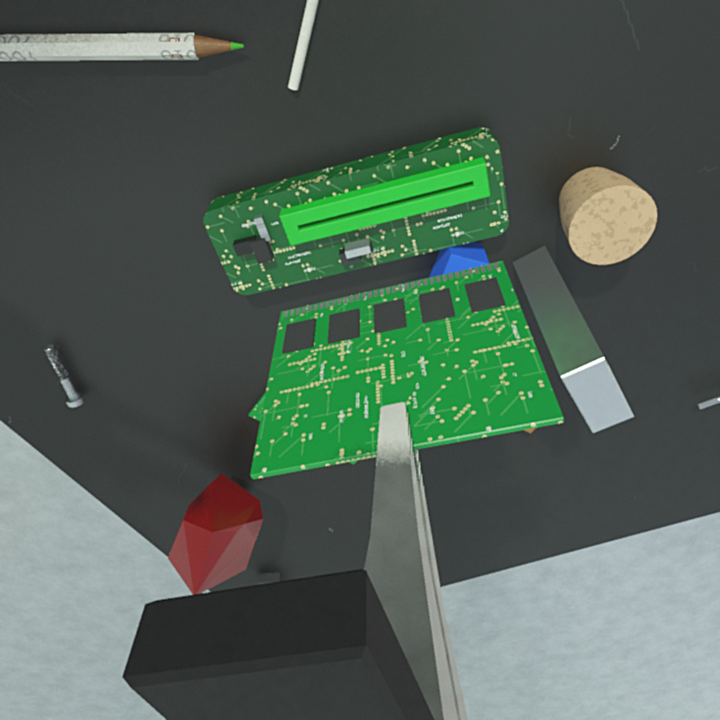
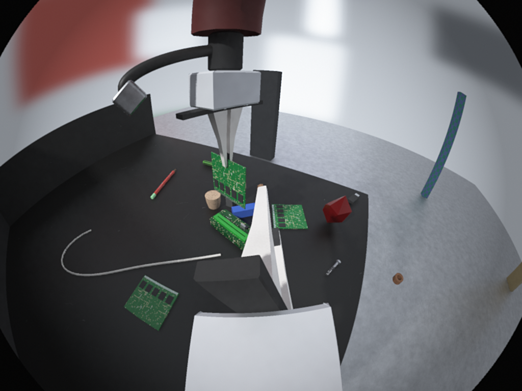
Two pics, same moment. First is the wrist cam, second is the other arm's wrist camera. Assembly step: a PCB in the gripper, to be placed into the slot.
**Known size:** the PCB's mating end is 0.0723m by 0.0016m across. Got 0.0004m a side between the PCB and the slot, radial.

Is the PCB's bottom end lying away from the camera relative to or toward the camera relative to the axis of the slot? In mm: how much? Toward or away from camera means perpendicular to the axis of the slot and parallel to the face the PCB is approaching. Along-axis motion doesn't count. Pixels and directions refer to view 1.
0.0 mm
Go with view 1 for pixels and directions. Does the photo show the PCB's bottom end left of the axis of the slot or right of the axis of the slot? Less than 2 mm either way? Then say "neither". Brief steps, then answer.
Leading end at (388, 288), slot at (383, 206)
Gap along the axis ≈ 63.7 mm
Pushed straight in, it lands at (383, 206)
Its miss has a component of 0.6 px left
Scale that way ≈ 2.47 px/mm
Offset = 0.6 / 2.47 = 0.2 mm
Answer: neither
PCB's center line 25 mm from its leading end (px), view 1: (392, 334)
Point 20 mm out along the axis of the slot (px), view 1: (385, 228)
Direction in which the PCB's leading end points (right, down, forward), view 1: [0.00, -0.62, 0.78]
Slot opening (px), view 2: (230, 225)
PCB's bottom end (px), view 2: (228, 198)
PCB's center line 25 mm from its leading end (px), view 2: (228, 185)
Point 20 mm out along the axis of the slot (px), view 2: (230, 218)
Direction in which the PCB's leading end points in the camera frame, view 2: [-0.05, 0.80, 0.59]
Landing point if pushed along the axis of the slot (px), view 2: (230, 225)
